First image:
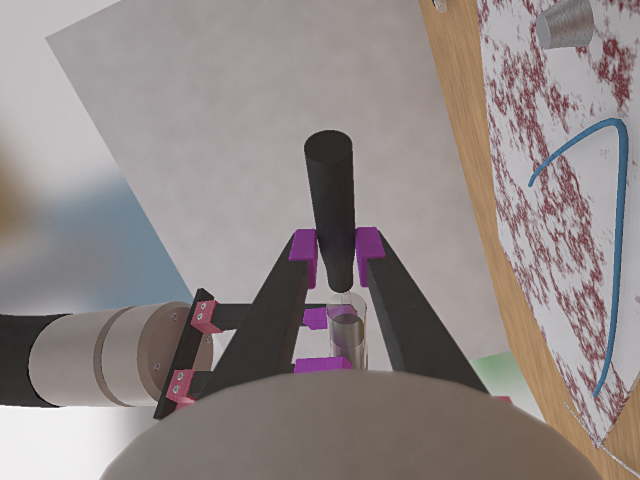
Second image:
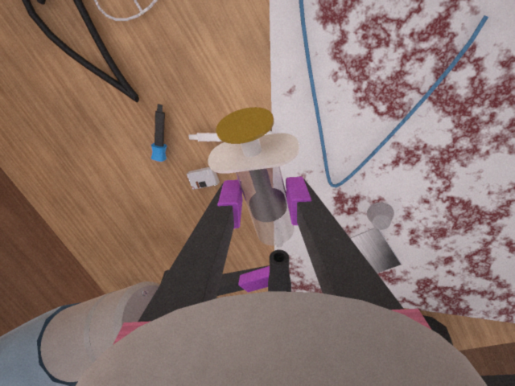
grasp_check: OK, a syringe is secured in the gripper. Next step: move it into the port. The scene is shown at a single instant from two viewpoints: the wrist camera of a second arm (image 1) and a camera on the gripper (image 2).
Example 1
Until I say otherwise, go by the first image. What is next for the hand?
Tilt the syringe's back end 9.9 degrees farther from the camera, pivoting on its tip. Shift the syringe 2 mm left. Then guide it straight in.
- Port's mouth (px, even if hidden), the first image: (340, 282)
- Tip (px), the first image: (345, 291)
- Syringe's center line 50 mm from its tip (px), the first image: (347, 347)
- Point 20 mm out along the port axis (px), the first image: (342, 302)
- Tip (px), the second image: (279, 244)
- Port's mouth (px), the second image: (279, 257)
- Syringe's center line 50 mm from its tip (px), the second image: (261, 181)
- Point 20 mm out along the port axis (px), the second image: (278, 235)
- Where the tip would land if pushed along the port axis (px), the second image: (279, 254)
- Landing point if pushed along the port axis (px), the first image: (344, 281)
